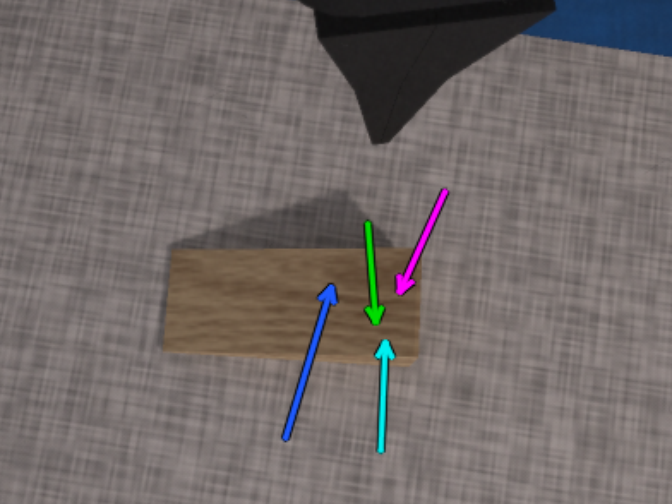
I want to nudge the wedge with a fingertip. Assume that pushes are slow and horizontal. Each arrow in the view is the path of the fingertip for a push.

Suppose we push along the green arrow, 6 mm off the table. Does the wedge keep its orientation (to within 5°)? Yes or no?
No
